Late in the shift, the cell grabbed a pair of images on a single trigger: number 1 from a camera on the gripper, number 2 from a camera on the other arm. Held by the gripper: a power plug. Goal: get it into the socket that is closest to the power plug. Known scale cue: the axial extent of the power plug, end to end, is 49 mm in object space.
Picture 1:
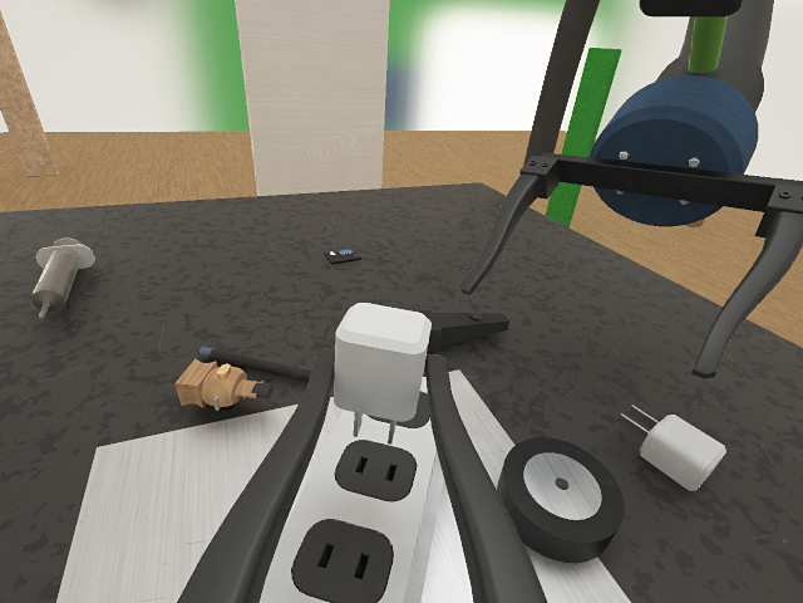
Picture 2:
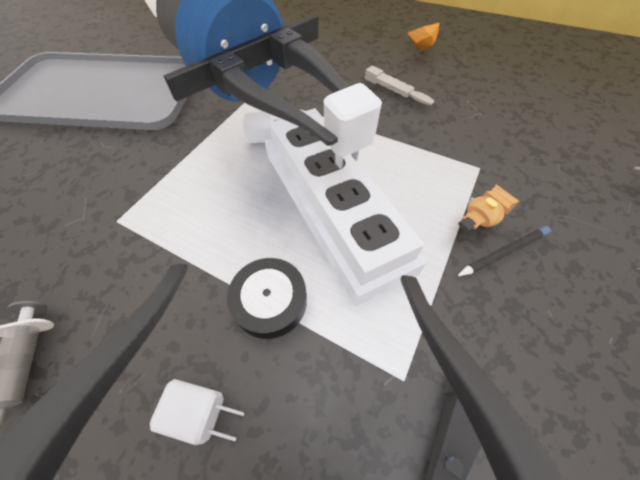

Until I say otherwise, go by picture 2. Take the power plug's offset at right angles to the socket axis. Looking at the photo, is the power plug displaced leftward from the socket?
Yes
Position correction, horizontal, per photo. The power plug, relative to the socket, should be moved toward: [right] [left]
Right
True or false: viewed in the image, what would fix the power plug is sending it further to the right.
True
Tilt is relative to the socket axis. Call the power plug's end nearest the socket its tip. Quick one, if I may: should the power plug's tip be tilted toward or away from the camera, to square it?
Toward
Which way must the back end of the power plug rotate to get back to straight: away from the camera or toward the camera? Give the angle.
Away from the camera, 2.9°
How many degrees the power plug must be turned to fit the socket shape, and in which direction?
3.9° clockwise
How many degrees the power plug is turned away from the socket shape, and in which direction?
3.9° counterclockwise
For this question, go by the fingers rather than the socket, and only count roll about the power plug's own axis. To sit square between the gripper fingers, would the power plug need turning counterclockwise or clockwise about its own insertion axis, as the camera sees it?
Counterclockwise
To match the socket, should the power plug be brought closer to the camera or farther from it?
Closer
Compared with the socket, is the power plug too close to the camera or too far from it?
Too far
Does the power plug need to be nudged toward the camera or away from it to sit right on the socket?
Toward it
